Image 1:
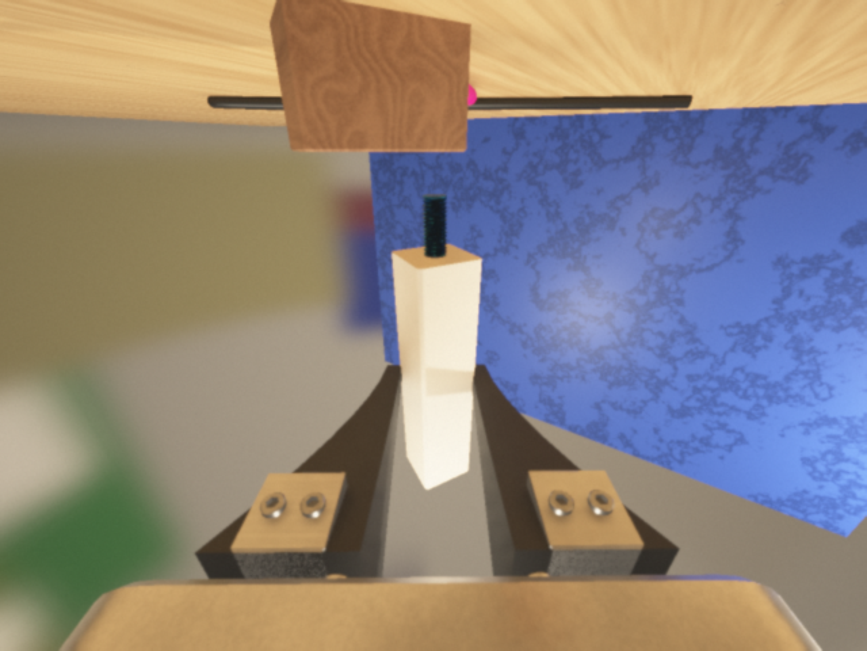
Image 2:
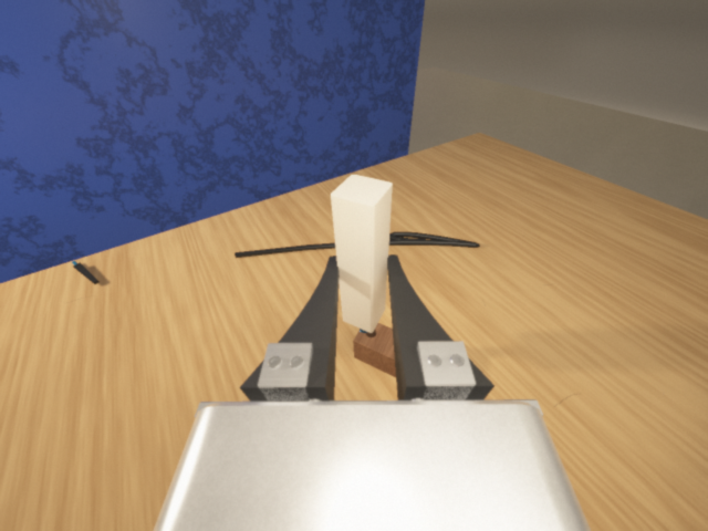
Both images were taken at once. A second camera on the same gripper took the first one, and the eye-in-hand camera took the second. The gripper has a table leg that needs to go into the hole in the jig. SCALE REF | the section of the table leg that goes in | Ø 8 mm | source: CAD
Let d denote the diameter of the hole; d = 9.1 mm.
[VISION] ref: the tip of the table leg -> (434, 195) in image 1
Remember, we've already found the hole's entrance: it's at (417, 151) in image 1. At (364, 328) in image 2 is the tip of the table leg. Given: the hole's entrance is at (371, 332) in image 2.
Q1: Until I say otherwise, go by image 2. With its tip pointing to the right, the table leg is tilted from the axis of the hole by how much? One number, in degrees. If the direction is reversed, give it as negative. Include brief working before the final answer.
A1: Tip at (364, 328)
50 mm back along its center line: (363, 285)
If it were straight, that would be at (364, 285)
The difference has a component of 0.7 px to the left
At about 1.59 px/mm, that's 0.7 / 1.59 = 0.4 mm
Its back end leans asin(0.4 / 50) = 0° that way
Answer: 0
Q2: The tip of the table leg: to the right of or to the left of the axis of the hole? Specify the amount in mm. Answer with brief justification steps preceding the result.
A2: Tip at (364, 328), hole at (371, 332)
Gap along the axis ≈ 12.1 mm
Pushed straight in, it lands at (364, 337)
Its miss has a component of 6.4 px to the left
Scale that way ≈ 1.27 px/mm
Offset = 6.4 / 1.27 = 5.0 mm
Answer: 5.0 mm left
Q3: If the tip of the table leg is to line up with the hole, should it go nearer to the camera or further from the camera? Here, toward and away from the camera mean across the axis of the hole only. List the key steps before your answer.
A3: Image 2: tip at (364, 328), hole at (371, 332)
Image 1: tip at (434, 195), hole at (417, 151)
Let g be the gap along the axis, d the offset away from image 2's camera, and s the offset to the right in image 2
s ≈ -5.1 mm
In image 2 it looks 2.5 mm out along the axis: 0.52 g + 0.85 d + 0.02 s = 2.5
In image 1 it looks 12.1 mm out along the axis: 1.0 g - 0.01 d = 12.1
Solving: g = 12.1 mm, d = -4.3 mm
Answer: further
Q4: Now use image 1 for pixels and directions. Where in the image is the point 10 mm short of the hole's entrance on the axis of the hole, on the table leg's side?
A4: (418, 186)
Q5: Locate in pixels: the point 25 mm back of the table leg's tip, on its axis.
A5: (435, 272)
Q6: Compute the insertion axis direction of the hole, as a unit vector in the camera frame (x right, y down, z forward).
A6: [0.00, -0.89, -0.46]
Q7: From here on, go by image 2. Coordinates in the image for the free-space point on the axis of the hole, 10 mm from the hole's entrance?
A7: (371, 325)
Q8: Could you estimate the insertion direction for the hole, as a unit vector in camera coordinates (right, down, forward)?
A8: [0.02, 0.71, 0.71]
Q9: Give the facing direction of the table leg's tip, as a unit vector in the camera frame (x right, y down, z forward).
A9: [0.03, 0.71, 0.71]
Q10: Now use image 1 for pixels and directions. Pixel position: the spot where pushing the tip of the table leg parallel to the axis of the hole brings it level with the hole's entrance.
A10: (434, 151)
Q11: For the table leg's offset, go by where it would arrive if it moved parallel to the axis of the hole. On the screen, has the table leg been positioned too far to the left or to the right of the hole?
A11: It has been positioned too far to the right.
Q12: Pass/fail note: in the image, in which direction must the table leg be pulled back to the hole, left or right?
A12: Left
